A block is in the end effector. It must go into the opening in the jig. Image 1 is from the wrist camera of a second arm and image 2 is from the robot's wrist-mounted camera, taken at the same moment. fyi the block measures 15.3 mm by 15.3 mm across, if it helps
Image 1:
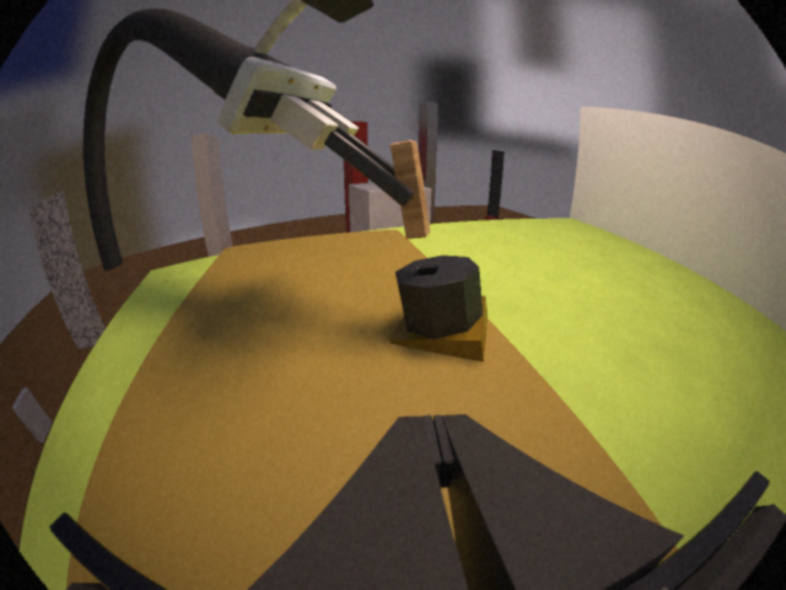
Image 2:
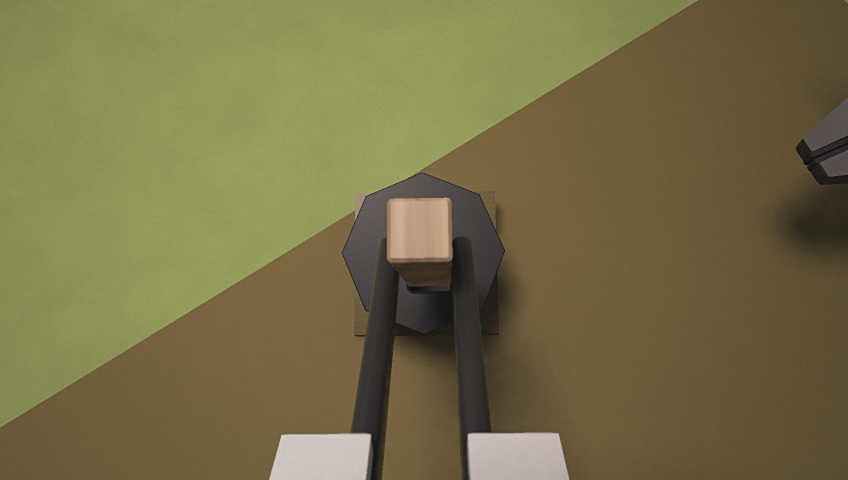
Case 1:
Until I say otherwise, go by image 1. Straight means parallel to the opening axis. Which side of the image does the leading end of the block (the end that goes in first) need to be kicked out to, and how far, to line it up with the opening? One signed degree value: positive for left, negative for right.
-2°
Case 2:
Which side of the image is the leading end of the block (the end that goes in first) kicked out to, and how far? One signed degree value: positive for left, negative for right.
2°
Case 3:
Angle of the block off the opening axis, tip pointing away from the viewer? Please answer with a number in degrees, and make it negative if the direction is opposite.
0
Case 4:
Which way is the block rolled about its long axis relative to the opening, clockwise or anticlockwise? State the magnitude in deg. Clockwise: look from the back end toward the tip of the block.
0 deg
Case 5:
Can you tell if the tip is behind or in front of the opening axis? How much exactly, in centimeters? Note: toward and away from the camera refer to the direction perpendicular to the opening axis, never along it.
0.02 cm behind
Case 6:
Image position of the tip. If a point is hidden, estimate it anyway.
(418,236)
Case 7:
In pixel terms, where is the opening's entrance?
(425,270)
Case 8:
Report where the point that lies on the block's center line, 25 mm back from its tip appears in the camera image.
(413,202)
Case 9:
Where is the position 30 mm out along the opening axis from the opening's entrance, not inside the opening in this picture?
(418,232)
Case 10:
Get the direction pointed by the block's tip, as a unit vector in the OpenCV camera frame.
[0.17, 0.90, 0.40]
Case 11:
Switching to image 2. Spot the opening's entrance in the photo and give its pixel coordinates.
(430,269)
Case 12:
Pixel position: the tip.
(428,264)
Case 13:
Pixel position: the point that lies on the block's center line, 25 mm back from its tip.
(426,255)
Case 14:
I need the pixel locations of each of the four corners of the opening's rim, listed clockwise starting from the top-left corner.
(408,248), (451,248), (451,290), (409,291)
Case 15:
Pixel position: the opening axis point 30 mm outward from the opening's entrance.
(428,262)
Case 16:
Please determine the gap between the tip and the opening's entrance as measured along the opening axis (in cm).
2.73
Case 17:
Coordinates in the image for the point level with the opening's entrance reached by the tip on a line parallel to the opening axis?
(430,271)
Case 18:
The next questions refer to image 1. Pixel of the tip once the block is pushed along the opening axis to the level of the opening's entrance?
(424,270)
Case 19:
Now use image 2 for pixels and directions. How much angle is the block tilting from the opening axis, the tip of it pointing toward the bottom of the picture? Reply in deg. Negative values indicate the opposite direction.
2
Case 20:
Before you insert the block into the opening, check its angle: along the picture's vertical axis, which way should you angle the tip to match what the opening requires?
Up
